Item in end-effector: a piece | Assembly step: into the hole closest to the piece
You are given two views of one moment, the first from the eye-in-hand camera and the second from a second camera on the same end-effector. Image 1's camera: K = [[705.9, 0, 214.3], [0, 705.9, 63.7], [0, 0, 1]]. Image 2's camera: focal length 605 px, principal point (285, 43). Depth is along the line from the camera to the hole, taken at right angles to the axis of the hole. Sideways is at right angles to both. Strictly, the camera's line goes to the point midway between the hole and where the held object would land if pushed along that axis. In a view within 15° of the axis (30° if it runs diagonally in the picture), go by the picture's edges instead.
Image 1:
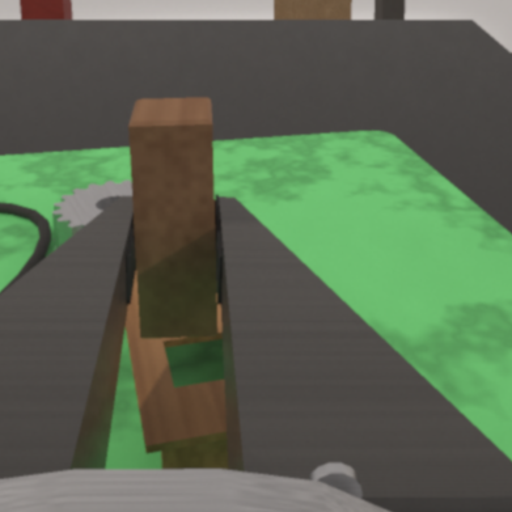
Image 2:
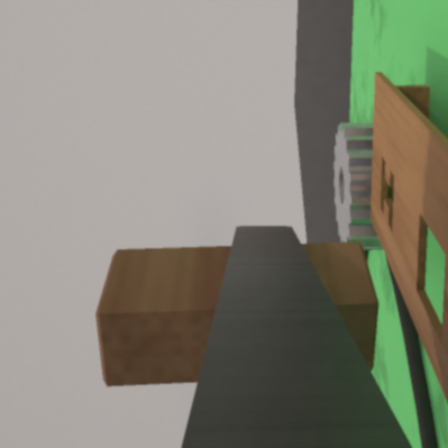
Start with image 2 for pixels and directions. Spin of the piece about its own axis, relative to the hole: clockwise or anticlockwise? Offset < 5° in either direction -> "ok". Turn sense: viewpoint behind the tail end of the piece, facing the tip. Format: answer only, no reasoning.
Clockwise
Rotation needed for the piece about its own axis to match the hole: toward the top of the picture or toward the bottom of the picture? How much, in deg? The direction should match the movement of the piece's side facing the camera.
11° up
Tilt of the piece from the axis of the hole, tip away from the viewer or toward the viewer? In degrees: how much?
1° away
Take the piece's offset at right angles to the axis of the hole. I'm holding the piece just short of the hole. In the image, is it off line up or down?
down
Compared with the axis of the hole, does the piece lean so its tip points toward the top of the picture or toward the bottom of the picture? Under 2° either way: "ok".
ok
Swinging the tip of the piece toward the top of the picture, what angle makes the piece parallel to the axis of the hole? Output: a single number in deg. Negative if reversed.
-1
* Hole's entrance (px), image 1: (204, 357)
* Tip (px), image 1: (180, 316)
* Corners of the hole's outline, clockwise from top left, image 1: (162, 341), (232, 330), (250, 374), (174, 387)
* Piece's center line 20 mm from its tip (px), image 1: (176, 237)
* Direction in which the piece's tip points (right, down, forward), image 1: [0.02, 0.97, 0.25]
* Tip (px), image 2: (368, 305)
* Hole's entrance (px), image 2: (429, 274)
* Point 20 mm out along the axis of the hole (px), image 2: (327, 276)
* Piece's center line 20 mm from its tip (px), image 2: (265, 309)
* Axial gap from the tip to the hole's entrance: 12.2 mm
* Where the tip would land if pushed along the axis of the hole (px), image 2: (430, 303)
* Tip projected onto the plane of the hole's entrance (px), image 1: (182, 363)
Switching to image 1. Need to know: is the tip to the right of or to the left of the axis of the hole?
Left
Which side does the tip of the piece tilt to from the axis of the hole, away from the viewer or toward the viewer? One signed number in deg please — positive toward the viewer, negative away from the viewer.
-1
